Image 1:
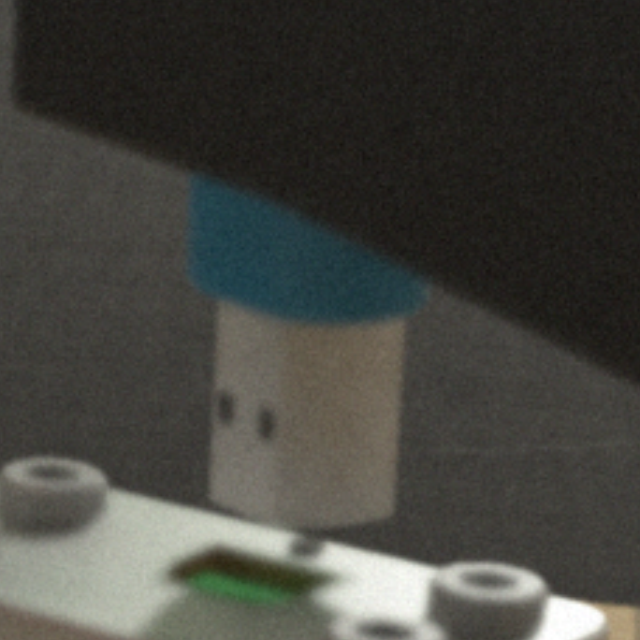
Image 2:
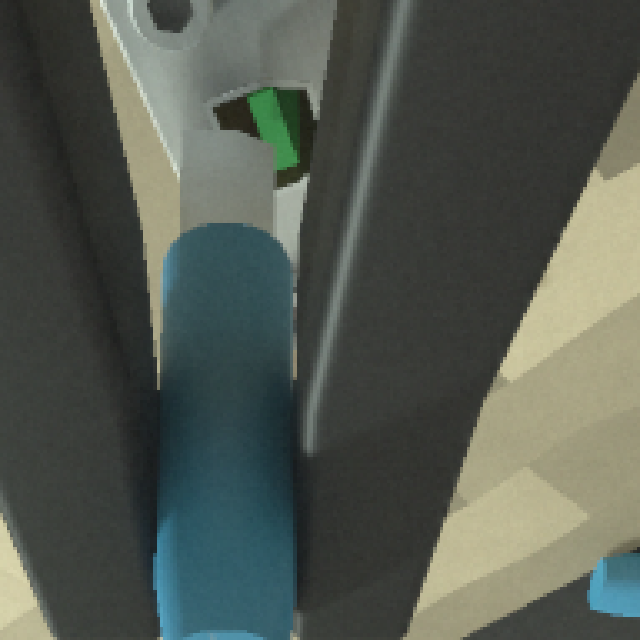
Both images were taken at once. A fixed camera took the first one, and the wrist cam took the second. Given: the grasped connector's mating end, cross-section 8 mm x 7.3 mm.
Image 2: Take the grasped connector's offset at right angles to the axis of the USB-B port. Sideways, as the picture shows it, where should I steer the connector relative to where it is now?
Further right

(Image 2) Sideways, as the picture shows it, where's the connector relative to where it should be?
Too far left

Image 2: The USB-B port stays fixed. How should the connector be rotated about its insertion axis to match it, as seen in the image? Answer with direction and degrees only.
counterclockwise 20.2 degrees

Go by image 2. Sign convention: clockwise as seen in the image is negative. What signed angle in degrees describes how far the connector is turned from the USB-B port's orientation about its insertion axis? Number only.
-20.2

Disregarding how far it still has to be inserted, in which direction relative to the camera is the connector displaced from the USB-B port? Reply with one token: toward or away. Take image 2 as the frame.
away

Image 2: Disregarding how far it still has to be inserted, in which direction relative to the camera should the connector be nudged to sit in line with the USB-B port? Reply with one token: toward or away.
toward
